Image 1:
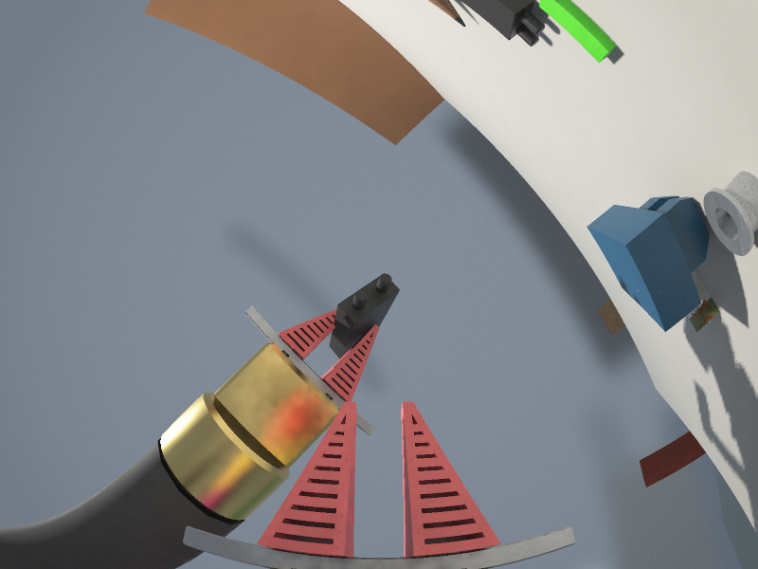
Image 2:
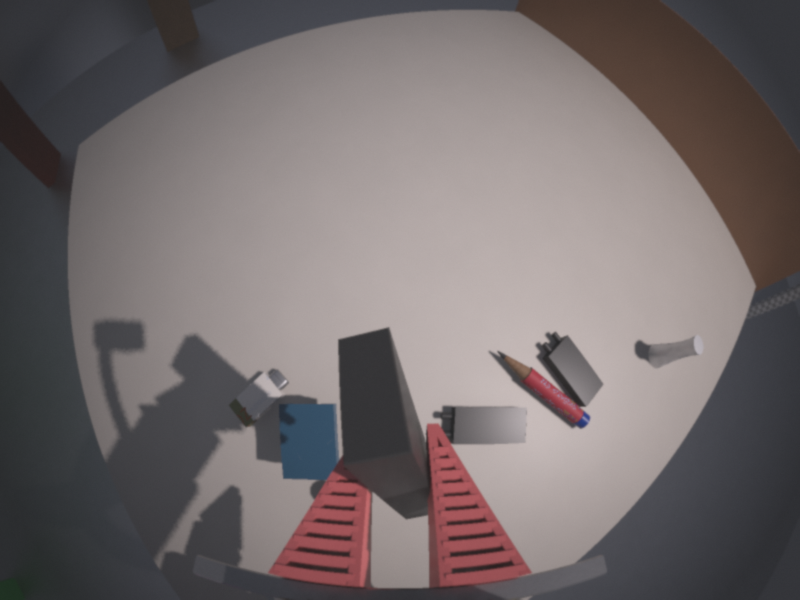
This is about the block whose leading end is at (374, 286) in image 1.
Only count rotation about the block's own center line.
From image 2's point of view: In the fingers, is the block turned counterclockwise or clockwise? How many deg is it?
Counterclockwise, 9°
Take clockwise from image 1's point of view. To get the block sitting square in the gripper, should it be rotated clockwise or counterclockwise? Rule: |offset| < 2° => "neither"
Counterclockwise
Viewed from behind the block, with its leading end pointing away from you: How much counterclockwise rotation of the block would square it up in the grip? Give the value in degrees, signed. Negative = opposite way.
-9
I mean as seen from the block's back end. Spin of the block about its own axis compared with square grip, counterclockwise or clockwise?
Counterclockwise
